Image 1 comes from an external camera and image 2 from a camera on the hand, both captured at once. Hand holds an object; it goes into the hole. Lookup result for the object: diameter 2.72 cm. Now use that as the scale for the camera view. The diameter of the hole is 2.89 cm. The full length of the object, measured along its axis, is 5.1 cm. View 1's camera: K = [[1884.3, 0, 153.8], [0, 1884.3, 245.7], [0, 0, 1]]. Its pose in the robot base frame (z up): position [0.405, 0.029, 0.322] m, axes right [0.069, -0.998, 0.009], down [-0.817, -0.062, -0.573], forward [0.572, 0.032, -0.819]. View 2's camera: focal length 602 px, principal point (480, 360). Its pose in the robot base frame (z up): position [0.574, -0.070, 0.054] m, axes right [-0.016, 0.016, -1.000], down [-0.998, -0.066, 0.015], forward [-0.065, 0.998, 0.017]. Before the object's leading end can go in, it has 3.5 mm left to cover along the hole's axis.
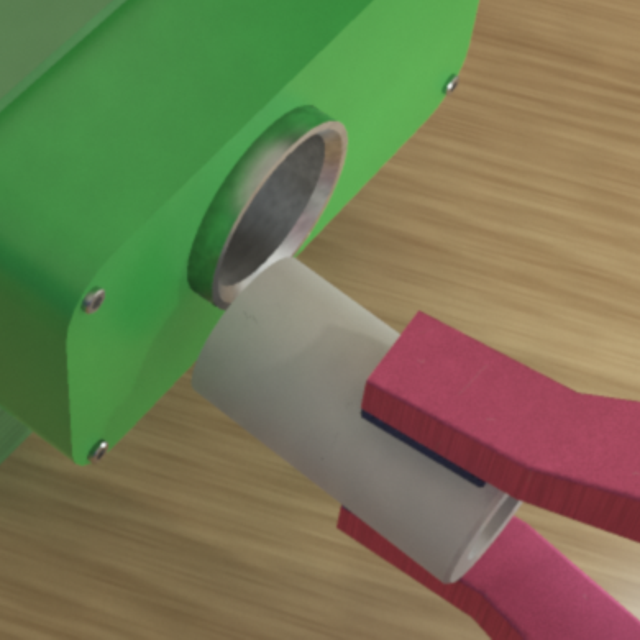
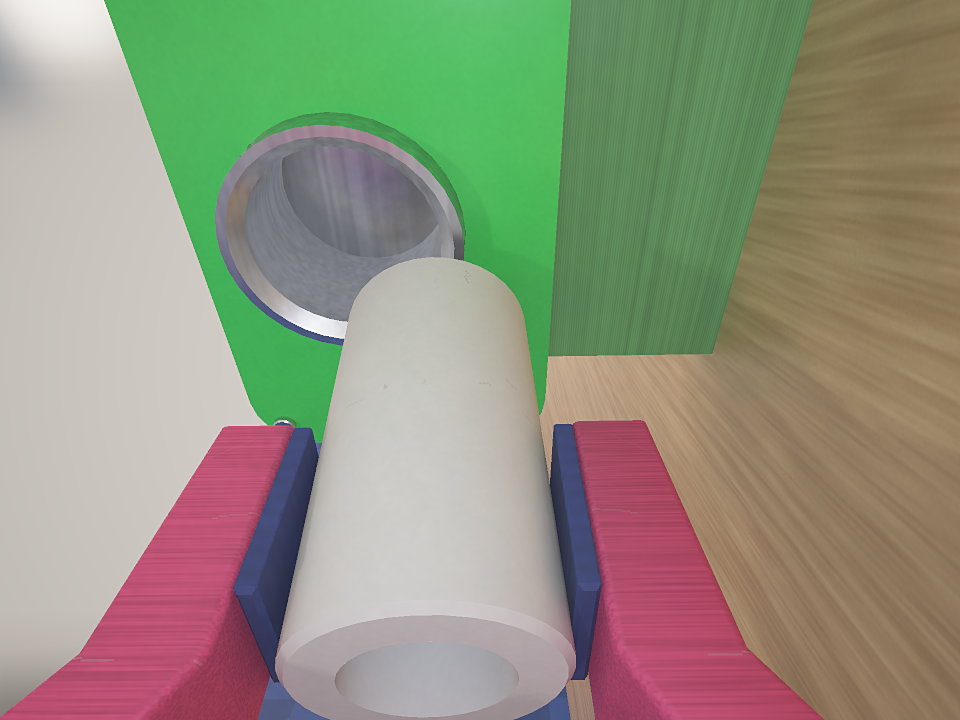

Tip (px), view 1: (245, 324)
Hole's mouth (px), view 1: (281, 217)
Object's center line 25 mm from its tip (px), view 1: (366, 415)
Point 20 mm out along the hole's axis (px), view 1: (382, 283)
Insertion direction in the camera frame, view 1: [-0.77, -0.53, 0.36]
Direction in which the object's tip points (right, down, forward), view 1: [-0.75, -0.56, 0.34]
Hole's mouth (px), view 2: (341, 250)
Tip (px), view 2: (437, 333)
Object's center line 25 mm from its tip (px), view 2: (434, 458)
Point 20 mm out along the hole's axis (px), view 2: (311, 331)
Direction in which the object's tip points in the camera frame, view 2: [-0.04, -0.65, 0.76]
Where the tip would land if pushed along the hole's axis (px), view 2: (438, 320)
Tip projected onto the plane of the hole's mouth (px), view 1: (228, 313)
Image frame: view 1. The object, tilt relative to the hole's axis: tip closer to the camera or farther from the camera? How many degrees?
1° closer
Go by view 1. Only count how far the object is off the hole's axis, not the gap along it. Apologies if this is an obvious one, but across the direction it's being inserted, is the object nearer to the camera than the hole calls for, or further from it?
further
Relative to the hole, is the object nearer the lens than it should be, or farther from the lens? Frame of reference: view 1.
Farther
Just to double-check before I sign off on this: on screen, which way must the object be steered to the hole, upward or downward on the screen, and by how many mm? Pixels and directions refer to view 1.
Upward, 17.8 mm
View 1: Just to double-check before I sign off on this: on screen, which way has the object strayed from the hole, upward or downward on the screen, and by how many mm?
Downward, 17.8 mm
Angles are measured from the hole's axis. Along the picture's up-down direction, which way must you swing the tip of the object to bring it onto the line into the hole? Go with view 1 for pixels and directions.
Downward
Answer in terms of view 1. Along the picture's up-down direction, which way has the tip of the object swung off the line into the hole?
Upward
